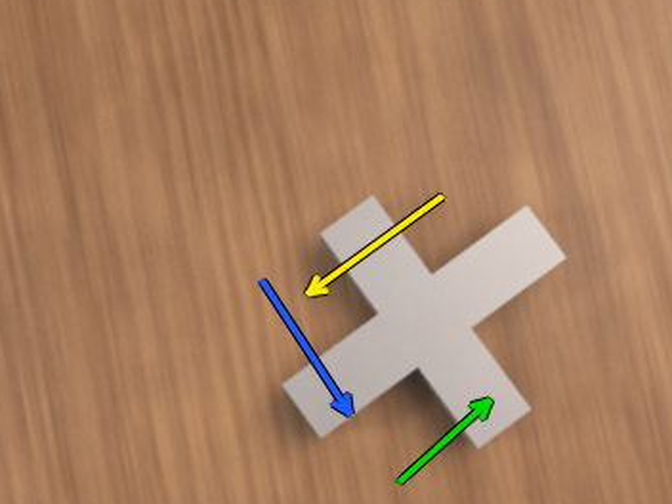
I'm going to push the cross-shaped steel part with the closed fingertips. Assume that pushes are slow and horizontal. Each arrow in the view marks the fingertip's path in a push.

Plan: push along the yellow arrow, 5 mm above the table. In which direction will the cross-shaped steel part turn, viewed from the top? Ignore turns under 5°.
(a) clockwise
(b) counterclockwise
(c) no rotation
b
